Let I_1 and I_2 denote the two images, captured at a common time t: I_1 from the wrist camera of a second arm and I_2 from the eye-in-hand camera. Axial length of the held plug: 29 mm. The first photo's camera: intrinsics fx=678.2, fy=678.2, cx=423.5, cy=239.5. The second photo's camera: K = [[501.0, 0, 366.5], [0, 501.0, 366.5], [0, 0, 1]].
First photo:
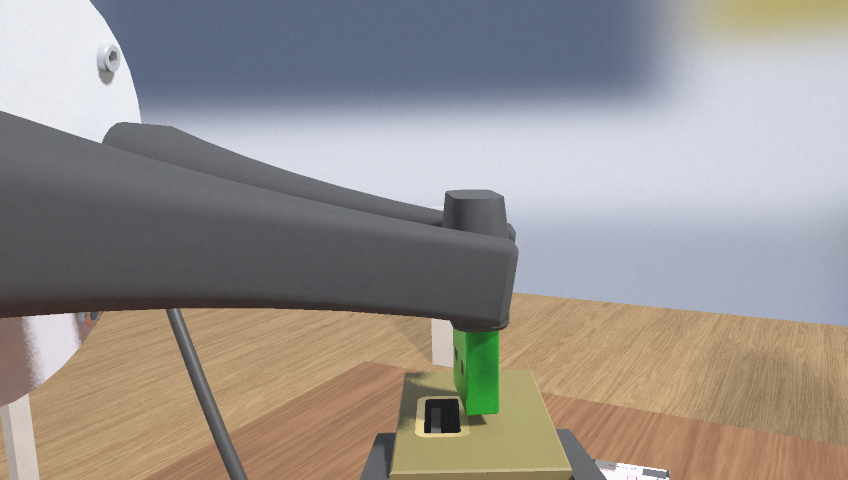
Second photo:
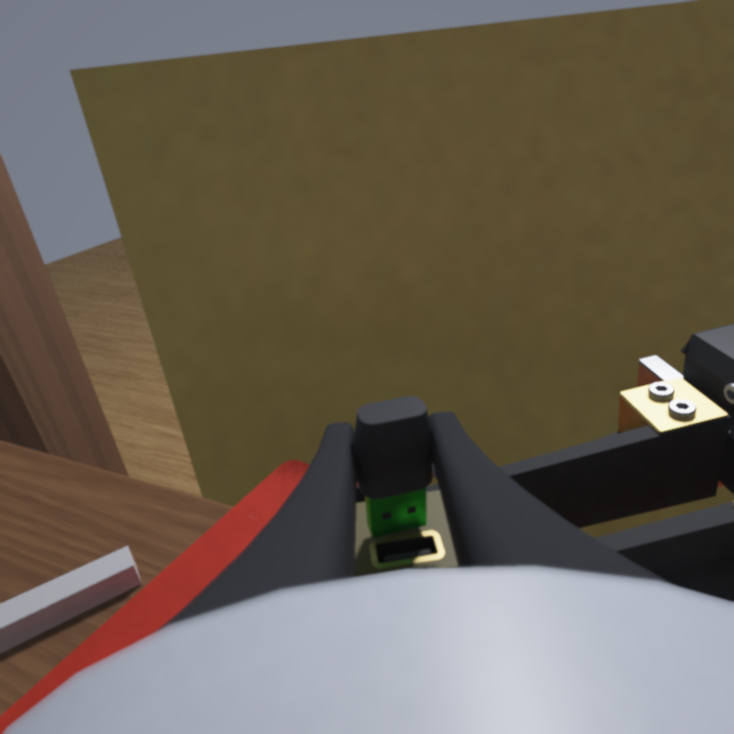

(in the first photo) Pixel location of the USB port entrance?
x=442, y=415
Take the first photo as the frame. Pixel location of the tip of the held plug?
x=475, y=397
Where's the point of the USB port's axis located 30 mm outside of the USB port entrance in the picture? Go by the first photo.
x=435, y=206
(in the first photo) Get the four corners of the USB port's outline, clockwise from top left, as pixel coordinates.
x=425, y=399, x=458, y=398, x=461, y=433, x=423, y=434
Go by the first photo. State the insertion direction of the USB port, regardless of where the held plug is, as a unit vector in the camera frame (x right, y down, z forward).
[0.03, 0.99, 0.14]
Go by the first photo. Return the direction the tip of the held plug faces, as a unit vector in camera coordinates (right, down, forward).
[0.02, 0.99, 0.17]
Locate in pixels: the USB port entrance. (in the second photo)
x=406, y=549
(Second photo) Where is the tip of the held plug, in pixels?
x=396, y=524
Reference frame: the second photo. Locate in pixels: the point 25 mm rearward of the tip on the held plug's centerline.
x=392, y=429
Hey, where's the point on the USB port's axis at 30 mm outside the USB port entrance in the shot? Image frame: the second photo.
x=397, y=433
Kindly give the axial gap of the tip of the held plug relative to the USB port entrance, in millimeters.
2.1 mm
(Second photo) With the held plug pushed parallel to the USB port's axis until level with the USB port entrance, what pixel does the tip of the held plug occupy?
x=397, y=531
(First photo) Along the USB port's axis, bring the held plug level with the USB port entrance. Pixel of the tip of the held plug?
x=475, y=411
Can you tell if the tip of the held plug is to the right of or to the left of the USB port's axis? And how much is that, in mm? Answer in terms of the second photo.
Left, 1.6 mm
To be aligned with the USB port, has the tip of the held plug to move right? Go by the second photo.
Yes
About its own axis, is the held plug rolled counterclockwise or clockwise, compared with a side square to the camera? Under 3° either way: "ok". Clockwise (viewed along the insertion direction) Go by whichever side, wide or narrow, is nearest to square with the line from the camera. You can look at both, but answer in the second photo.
Counterclockwise
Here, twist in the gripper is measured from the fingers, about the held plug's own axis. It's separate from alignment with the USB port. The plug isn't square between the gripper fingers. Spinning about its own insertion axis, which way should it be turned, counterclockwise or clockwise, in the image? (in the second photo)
clockwise
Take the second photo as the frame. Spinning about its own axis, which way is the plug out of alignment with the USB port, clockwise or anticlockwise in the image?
It's out anticlockwise.
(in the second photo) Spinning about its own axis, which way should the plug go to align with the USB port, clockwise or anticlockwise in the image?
It should go clockwise.
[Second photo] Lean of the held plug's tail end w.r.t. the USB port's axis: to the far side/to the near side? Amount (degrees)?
Far side, 1°
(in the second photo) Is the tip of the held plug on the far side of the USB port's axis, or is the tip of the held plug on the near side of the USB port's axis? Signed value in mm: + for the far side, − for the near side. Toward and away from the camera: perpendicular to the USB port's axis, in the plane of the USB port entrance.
4.7
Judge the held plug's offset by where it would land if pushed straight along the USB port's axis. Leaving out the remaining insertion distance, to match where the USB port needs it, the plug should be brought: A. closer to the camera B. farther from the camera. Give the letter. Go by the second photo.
A
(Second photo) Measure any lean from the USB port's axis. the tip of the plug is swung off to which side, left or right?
left
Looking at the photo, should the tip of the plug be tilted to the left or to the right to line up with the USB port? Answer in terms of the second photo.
To the right.
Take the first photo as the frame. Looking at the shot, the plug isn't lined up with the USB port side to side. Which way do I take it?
Left
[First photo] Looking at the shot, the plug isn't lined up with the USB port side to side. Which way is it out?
Right
